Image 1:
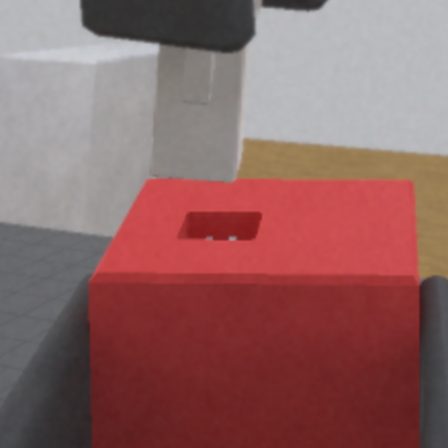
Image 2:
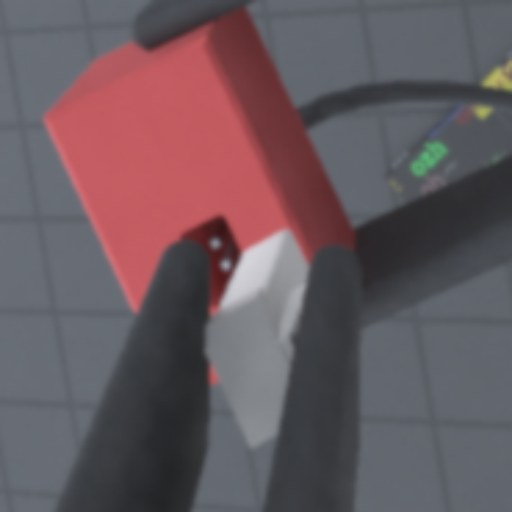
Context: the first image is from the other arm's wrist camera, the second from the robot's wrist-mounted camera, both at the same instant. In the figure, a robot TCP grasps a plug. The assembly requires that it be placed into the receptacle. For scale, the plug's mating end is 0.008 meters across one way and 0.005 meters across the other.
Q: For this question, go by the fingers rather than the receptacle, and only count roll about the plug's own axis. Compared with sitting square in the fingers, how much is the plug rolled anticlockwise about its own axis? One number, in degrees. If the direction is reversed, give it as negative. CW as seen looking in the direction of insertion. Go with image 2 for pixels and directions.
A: 30
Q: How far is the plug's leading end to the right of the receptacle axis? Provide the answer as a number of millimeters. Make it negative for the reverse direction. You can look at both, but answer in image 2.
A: 6.9
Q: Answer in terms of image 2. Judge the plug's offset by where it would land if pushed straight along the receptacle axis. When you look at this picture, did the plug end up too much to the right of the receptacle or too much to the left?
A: right
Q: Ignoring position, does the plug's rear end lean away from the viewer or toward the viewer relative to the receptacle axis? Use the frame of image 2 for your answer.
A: Toward
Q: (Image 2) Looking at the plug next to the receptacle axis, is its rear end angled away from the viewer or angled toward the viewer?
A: Toward
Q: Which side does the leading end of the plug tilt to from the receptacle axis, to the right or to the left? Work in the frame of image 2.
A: Right
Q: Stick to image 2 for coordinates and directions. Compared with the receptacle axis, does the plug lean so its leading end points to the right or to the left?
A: Right
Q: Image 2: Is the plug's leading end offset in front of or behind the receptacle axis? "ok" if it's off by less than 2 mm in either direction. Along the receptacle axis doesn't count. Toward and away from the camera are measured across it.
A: In front
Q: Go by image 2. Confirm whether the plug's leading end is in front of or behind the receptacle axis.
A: In front
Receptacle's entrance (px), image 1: (220, 225)
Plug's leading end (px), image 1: (196, 167)
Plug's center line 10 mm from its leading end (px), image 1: (204, 66)
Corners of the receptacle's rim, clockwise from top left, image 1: (187, 211), (263, 211), (255, 240), (175, 239)
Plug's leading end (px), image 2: (285, 279)
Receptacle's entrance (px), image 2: (217, 261)
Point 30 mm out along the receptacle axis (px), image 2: (143, 454)
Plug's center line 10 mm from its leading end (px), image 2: (269, 327)
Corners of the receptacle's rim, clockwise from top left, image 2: (177, 235), (223, 212), (259, 287), (212, 310)
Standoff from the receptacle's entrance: 11.1 mm
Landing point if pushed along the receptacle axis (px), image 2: (299, 224)
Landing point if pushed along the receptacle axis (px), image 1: (198, 280)
